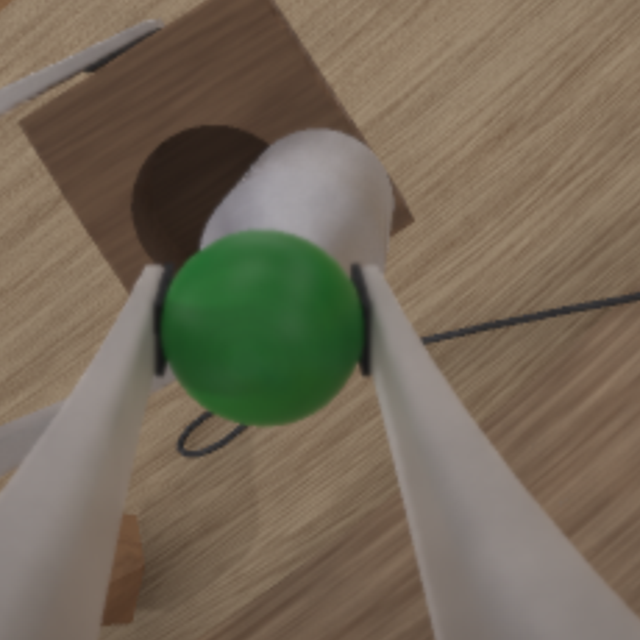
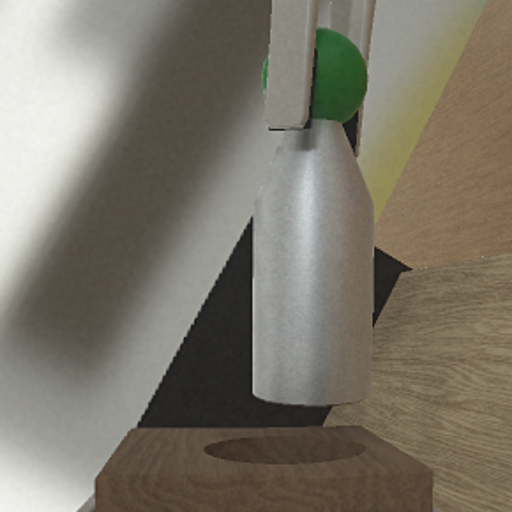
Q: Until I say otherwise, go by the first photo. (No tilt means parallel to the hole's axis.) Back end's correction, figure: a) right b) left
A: a
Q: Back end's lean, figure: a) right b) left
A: b
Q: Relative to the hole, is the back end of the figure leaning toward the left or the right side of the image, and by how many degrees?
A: Toward the left side, 5 degrees
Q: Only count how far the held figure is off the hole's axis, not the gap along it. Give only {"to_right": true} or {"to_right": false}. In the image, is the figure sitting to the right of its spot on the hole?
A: {"to_right": true}
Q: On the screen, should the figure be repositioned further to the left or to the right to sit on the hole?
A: It should be repositioned further to the left.
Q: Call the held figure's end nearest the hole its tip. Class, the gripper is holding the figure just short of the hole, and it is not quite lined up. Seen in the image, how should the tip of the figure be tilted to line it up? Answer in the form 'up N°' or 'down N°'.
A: down 4°
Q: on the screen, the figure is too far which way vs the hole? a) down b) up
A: b
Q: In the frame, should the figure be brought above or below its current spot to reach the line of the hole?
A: Below
